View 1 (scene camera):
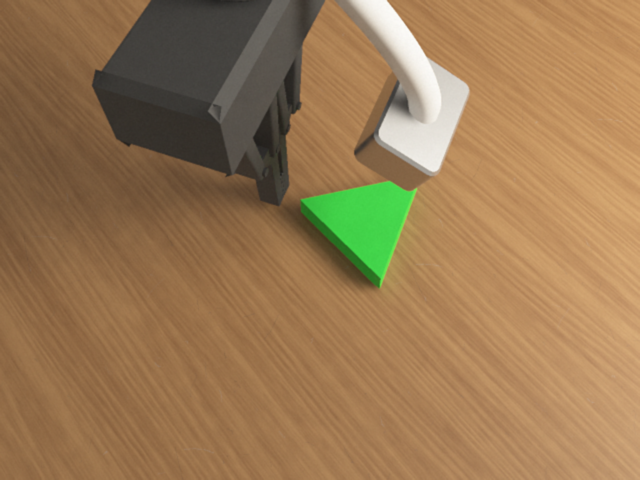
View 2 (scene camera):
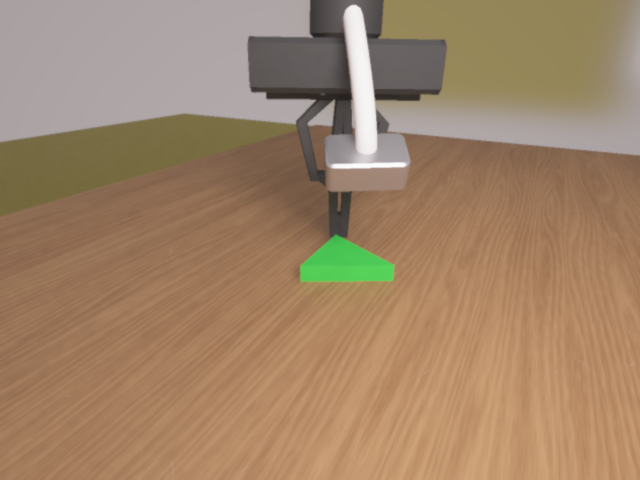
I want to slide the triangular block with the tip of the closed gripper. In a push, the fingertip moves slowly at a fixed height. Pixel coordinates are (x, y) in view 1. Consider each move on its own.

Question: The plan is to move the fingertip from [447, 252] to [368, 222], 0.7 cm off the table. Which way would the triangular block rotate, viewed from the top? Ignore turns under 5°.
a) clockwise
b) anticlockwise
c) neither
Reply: c

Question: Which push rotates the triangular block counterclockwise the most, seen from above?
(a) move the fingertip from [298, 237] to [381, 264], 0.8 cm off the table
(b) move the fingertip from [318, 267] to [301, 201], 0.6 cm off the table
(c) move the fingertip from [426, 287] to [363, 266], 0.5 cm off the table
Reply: (a)

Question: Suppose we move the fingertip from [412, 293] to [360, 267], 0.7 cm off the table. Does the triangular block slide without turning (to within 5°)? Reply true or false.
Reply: false

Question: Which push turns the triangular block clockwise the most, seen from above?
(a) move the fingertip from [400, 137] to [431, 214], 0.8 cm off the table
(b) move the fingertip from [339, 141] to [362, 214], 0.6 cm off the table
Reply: (a)

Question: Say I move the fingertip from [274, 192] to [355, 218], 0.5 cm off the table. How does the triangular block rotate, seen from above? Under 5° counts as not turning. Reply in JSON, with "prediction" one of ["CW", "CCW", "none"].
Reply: {"prediction": "CCW"}

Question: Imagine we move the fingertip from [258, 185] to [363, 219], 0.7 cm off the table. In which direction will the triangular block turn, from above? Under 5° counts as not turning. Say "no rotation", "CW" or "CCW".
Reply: CCW

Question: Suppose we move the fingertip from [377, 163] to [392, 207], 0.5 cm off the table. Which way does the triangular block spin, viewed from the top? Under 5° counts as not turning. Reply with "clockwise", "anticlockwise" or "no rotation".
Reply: clockwise

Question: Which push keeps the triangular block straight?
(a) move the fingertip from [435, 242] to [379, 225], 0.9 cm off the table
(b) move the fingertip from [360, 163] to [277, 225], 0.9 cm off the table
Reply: (a)
